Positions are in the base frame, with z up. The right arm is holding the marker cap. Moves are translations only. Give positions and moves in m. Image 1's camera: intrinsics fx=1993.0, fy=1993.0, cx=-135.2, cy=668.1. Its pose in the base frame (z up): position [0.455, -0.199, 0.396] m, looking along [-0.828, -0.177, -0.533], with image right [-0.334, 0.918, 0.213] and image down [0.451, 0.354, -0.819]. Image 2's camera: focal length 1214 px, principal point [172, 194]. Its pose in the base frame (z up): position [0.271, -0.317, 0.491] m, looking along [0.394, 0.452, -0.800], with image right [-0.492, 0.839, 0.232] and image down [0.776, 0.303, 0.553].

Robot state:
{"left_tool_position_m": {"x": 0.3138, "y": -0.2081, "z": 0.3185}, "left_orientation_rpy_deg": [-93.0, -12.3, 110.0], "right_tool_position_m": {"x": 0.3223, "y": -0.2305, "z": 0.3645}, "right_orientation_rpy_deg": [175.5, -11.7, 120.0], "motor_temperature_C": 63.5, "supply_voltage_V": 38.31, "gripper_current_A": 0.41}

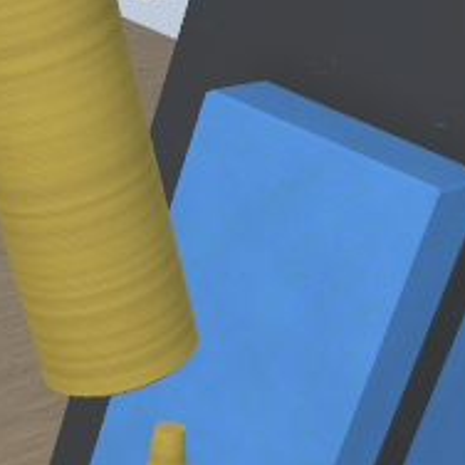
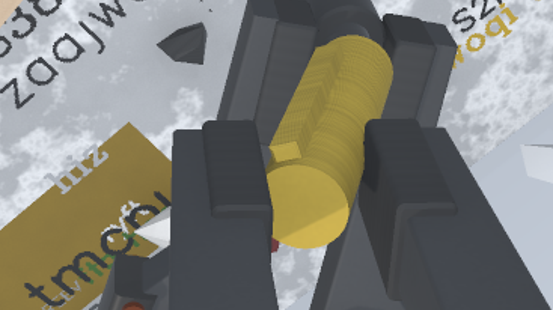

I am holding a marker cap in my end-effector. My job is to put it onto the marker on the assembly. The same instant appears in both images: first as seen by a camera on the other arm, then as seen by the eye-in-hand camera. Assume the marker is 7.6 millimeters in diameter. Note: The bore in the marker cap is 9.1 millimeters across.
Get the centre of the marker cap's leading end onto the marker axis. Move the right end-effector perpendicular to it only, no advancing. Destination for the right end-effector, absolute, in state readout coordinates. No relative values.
{"x": 0.3248, "y": -0.2261, "z": 0.3654}

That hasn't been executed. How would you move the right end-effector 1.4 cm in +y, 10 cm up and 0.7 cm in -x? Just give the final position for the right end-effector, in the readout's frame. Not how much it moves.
{"x": 0.3153, "y": -0.2165, "z": 0.4645}
